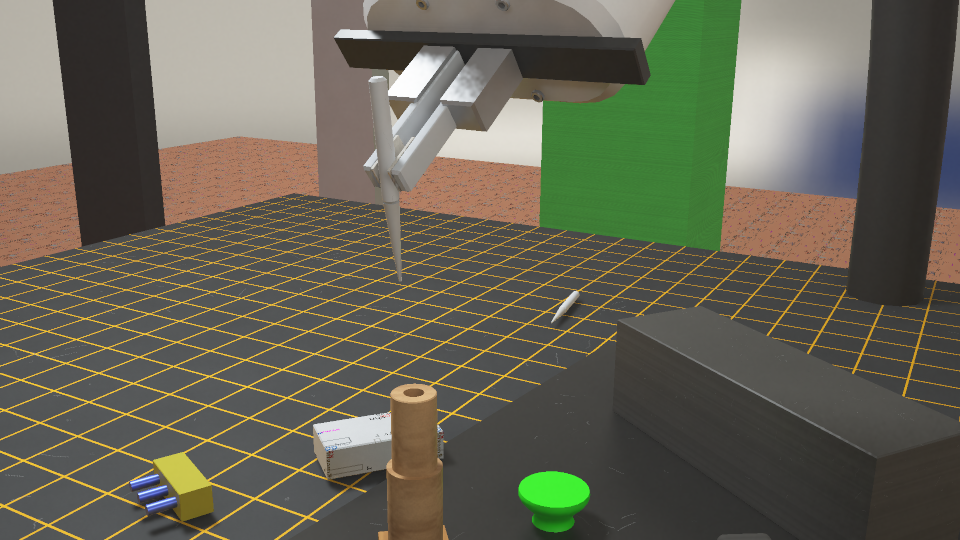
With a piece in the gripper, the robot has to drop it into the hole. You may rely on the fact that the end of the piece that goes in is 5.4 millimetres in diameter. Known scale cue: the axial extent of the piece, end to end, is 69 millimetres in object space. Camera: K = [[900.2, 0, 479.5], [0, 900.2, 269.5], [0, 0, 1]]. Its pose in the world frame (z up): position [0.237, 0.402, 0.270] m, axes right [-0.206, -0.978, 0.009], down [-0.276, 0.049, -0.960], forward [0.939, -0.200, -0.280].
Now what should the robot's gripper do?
Swing the piece's top 5° right and 7° to the far side, pivoting on its lower end. Move the piece 0.42 cm right and 0.61 cm to the far side. Then slide it straight in.
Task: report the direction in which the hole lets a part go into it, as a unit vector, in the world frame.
[0.00, 0.00, -1.00]
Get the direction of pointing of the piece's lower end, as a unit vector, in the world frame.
[0.10, -0.10, -0.99]
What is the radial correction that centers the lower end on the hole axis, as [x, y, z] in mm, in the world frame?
[5.5, -4.9, 0.0]
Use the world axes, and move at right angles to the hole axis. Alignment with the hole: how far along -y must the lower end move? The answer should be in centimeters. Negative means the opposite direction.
+0.49
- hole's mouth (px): (413, 392)
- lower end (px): (400, 280)
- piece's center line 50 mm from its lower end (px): (384, 137)
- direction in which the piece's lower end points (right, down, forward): [0.07, 0.92, 0.40]
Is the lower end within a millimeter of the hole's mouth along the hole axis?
no
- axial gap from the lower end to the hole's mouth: 4.41 cm
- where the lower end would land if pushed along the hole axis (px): (402, 399)
